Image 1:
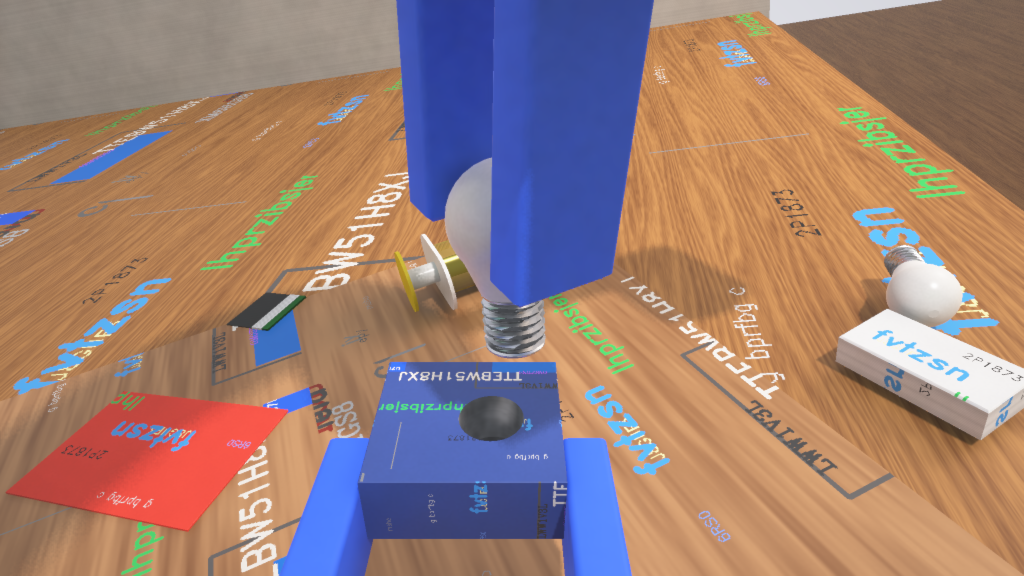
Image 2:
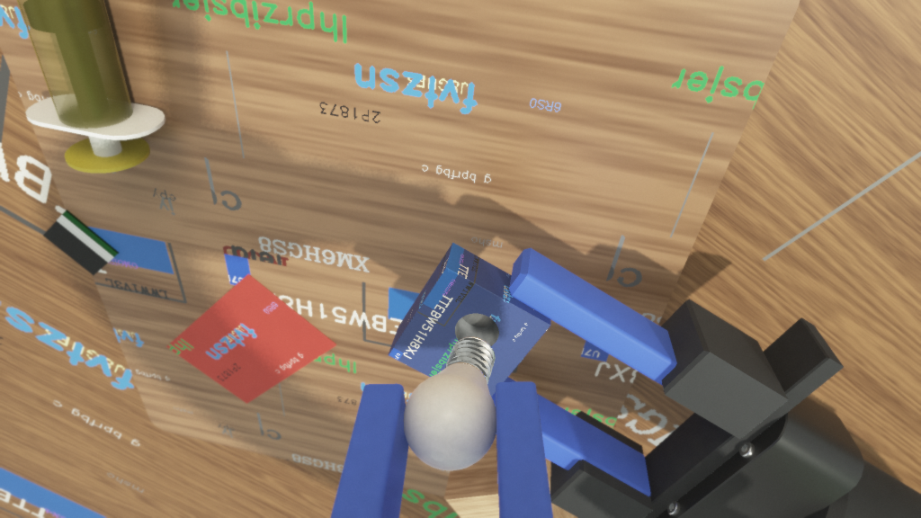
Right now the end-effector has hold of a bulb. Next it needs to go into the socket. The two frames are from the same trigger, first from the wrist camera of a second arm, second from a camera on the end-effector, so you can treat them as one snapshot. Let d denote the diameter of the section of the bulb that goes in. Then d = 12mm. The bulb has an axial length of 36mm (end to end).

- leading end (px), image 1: [515, 343]
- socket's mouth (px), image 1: [491, 417]
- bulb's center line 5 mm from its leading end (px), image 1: [514, 321]
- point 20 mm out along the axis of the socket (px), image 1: [489, 338]
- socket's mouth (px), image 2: [476, 331]
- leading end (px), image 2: [474, 353]
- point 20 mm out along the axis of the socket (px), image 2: [470, 375]
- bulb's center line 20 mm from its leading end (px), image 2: [456, 403]
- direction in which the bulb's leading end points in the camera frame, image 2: [0.24, -0.47, 0.85]
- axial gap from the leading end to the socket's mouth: 17 mm
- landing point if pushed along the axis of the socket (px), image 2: [479, 317]
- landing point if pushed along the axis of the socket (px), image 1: [515, 410]
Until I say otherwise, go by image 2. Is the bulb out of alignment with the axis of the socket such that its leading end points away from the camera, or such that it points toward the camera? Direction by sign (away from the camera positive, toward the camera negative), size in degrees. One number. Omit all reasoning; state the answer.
-1
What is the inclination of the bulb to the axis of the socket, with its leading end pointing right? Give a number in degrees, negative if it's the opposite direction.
7
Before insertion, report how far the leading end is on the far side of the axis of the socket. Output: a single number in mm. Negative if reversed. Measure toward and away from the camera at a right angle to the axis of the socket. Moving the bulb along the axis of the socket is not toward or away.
-5
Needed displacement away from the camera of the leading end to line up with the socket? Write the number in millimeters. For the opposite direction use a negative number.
5
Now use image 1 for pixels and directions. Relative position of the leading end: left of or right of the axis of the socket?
right
